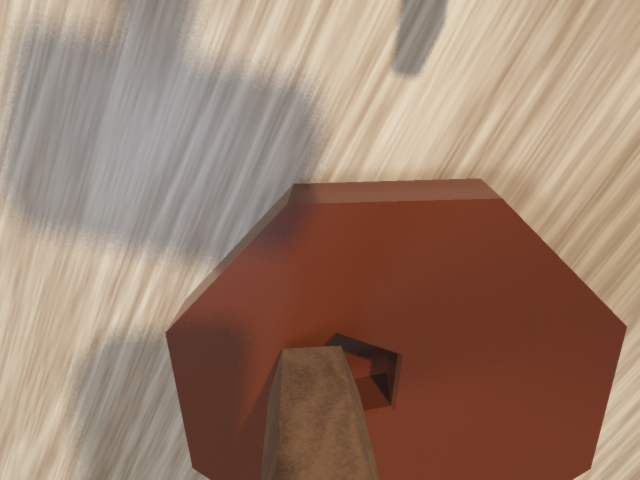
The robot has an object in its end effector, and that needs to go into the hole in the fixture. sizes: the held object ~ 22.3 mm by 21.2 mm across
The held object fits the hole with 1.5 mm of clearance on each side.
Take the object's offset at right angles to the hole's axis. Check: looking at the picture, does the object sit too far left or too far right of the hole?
Too far left
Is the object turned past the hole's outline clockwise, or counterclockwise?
counterclockwise
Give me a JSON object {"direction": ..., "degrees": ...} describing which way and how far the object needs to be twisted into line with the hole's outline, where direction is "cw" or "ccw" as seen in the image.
{"direction": "cw", "degrees": 22.0}
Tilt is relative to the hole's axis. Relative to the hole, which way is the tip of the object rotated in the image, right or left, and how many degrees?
Left, 5.1 degrees
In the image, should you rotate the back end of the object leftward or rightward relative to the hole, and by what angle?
Leftward, 5.1°
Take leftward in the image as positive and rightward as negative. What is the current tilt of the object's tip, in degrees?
5.1°
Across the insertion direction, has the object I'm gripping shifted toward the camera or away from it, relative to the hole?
It has shifted toward the camera.
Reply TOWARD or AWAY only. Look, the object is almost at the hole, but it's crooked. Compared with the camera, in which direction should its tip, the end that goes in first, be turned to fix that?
TOWARD
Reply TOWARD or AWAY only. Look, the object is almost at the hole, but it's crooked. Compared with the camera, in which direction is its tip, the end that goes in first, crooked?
AWAY
